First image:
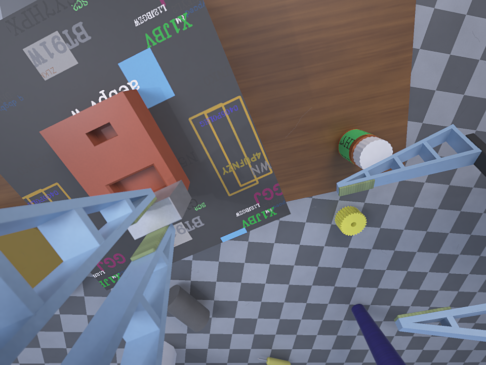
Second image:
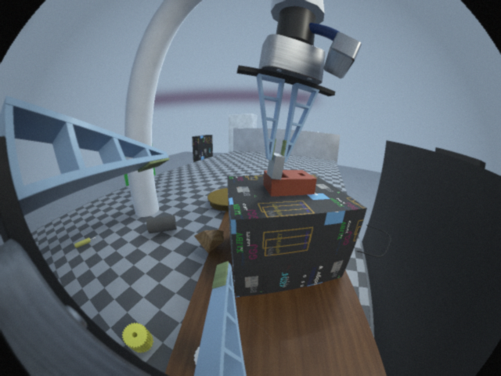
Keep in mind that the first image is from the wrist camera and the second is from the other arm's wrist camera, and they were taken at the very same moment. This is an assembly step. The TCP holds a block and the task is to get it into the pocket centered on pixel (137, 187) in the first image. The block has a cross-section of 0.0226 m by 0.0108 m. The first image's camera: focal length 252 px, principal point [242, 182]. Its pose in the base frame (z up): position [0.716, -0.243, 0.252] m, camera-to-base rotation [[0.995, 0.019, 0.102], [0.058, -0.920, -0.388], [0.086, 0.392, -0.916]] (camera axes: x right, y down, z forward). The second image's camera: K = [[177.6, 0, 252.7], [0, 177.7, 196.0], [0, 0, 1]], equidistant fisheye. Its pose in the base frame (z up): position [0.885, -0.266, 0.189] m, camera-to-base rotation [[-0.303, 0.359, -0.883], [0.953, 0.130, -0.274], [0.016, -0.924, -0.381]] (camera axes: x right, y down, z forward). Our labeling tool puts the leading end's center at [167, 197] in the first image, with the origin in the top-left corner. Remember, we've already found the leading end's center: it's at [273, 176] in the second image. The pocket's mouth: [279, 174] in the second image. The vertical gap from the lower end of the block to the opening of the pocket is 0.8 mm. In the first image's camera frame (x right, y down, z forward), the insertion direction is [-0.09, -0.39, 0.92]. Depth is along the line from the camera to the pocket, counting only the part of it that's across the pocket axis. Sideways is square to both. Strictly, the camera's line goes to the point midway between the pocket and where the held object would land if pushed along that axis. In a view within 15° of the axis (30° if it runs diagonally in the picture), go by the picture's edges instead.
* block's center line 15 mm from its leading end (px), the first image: [158, 209]
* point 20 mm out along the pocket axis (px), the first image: [124, 206]
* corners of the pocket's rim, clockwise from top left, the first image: [107, 186], [152, 166], [167, 188], [123, 208]
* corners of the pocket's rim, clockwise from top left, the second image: [271, 172], [281, 172], [288, 177], [277, 177]
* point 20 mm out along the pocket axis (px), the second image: [280, 158]
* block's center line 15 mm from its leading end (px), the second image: [275, 163]
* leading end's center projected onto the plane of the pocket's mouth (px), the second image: [273, 177]
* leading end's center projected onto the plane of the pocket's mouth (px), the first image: [167, 197]
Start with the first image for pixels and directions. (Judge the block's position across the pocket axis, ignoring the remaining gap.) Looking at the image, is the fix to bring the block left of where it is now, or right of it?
The fix is to bring it left.
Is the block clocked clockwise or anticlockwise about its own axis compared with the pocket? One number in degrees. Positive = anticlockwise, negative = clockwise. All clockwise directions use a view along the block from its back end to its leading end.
+1
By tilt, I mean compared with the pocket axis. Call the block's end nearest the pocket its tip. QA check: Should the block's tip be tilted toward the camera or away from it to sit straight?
The tip should be tilted 4° toward the camera.
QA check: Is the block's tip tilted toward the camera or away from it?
The tip is tilted 4° away from the camera.
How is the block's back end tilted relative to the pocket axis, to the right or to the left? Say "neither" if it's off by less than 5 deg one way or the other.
left
